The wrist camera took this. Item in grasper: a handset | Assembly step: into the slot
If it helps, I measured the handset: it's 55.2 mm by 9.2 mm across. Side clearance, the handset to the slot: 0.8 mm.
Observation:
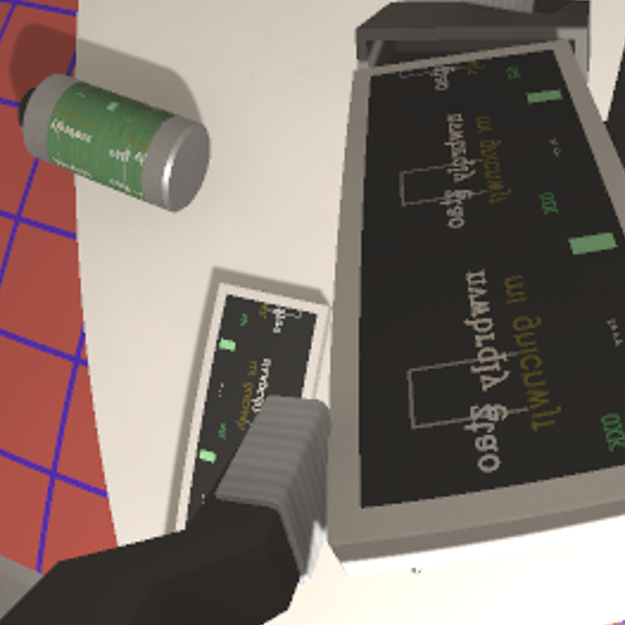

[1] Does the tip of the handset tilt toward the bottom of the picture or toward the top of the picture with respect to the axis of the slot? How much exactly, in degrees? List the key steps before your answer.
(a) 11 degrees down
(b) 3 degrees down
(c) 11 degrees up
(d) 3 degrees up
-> Tip at (462,69)
50 mm back along its center line: (479,178)
If it were straight, that would be at (420,137)
The difference has a component of 45.1 px toward the bottom of the picture
At about 4.64 px/mm, that's 45.1 / 4.64 = 9.7 mm
Its rear end leans asin(9.7 / 50) = 11° that way, so its tip points toward the top of the picture
Final answer: c
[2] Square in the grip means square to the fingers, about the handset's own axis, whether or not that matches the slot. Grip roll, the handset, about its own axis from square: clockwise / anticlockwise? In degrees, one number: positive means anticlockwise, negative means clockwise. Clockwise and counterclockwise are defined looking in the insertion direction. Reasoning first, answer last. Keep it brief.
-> Across its tip, its midline runs from (358,85) to (566,54)
Square in the fingers, that would run from (357,81) to (567,59)
So it's rolled about 3° anticlockwise
Final answer: 3
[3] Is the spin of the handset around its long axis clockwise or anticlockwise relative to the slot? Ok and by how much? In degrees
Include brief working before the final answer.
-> Across its tip, its midline runs from (358,85) to (566,54)
Matched to the slot, that would run from (357,78) to (567,61)
So it's rolled about 4° anticlockwise
Final answer: anticlockwise, 4 degrees
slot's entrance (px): (469,59)
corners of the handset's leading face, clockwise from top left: (355,71), (565,40), (567,69), (361,99)
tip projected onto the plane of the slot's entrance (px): (469,59)
